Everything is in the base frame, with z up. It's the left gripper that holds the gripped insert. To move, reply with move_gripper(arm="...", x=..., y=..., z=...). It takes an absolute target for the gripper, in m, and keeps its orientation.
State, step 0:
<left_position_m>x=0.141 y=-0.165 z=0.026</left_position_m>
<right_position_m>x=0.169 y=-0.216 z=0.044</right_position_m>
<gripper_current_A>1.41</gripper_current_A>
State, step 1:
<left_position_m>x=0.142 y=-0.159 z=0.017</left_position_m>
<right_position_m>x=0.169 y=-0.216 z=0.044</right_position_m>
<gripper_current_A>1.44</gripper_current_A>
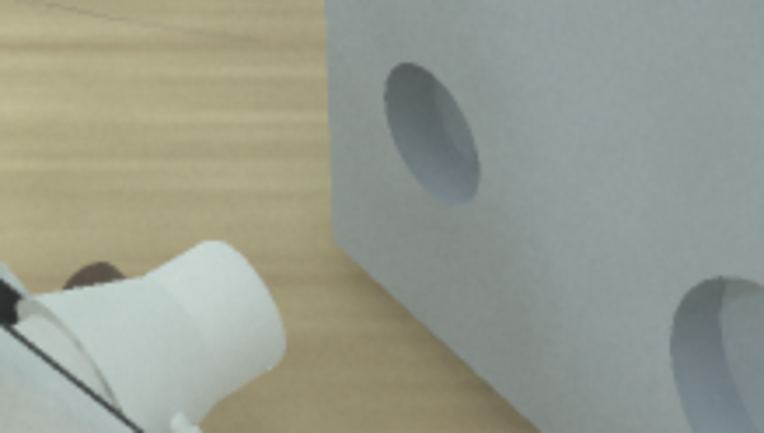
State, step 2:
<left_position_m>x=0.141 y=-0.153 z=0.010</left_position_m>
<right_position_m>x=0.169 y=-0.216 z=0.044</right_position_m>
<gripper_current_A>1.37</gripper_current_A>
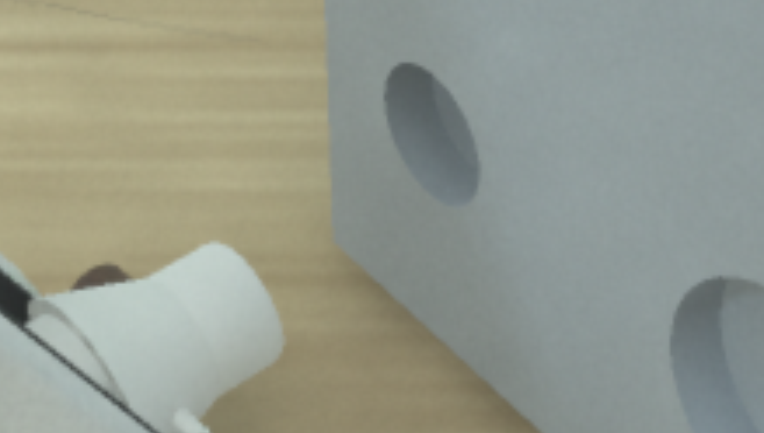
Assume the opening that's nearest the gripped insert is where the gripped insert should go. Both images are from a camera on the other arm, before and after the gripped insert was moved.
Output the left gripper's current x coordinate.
0.141
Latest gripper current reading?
1.37 A
